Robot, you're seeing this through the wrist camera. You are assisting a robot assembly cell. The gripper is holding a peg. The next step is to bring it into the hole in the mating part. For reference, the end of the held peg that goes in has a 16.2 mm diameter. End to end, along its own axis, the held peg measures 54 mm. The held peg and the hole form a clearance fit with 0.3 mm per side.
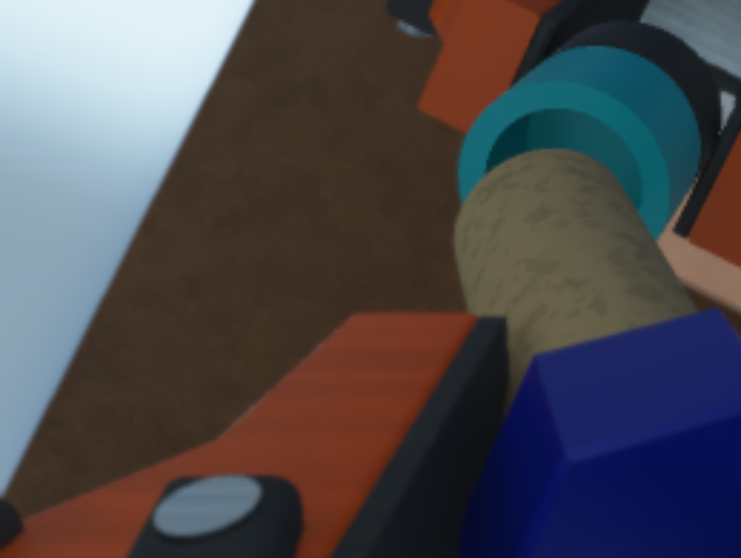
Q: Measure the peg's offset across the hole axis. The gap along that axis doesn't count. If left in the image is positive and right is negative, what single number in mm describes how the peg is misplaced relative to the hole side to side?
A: -3 mm
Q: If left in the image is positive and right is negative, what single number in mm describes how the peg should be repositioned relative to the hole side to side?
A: +3 mm
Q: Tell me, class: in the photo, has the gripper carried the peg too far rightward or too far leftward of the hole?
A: It has carried it too far rightward.
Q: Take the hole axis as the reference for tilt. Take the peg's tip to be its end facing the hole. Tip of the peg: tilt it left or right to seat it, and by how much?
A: Right by 29.2°
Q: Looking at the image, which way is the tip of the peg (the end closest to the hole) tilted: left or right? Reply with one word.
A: left
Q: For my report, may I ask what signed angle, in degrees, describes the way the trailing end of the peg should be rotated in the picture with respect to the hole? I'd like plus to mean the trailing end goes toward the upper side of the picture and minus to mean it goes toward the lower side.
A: -1.6°
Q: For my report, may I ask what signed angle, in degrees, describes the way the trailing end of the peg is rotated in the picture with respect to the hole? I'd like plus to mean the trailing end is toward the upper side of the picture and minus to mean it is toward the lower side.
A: +1.6°
